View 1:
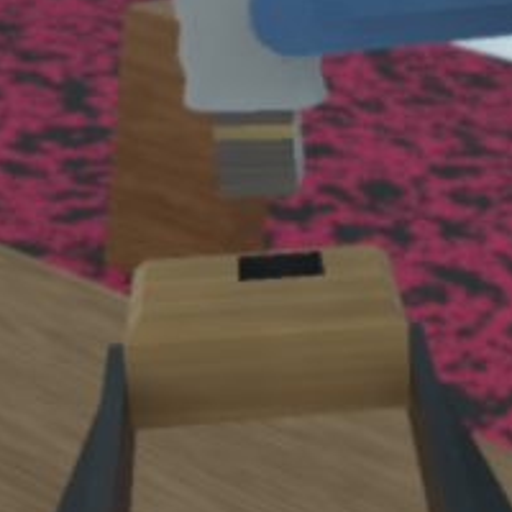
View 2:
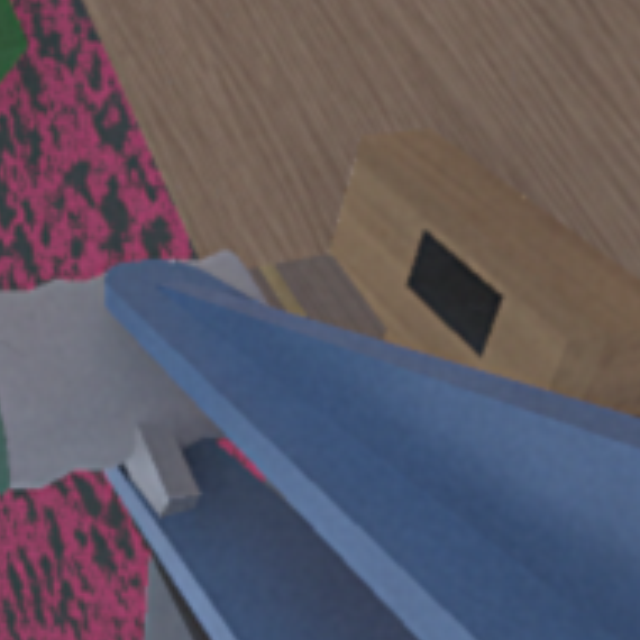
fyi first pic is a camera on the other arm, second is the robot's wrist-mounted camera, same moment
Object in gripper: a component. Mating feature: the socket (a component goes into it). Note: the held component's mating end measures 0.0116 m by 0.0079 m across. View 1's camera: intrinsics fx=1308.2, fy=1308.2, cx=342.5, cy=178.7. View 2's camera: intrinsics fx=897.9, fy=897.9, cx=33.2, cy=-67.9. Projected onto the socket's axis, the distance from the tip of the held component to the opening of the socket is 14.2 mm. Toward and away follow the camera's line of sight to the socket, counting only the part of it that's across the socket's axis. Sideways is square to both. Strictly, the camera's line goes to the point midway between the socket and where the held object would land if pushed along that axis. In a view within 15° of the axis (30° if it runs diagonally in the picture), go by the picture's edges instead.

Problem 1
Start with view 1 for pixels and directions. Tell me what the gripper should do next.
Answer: Tilt the component's tail end 2 deg farther from the camera, pivoting on its tip. Roll it 11 deg counterclockwise, as seen from its tail end. Shift the component 2 mm right and 2 mm farther from the camera. Then slide it straight in.

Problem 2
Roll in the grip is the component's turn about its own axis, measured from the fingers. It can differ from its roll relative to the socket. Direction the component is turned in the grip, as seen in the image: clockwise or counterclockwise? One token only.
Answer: clockwise

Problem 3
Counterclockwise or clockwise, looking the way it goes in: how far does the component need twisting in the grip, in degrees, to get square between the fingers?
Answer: counterclockwise, 30 degrees
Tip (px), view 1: (263, 186)
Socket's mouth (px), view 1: (280, 265)
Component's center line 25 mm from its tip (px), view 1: (248, 25)
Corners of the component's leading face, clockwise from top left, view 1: (231, 177), (302, 176), (296, 195), (222, 196)
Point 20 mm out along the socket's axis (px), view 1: (272, 144)
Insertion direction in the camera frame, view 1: [0.04, 0.94, 0.34]
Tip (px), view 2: (349, 311)
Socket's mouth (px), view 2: (451, 290)
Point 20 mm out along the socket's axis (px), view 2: (326, 315)
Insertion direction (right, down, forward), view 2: [0.93, 0.00, 0.37]
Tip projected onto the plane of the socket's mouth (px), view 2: (435, 294)
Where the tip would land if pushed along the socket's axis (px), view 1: (268, 272)

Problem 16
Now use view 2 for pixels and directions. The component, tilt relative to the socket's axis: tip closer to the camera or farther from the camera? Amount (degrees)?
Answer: Closer, 2 deg

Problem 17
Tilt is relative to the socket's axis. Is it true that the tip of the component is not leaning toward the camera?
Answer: No
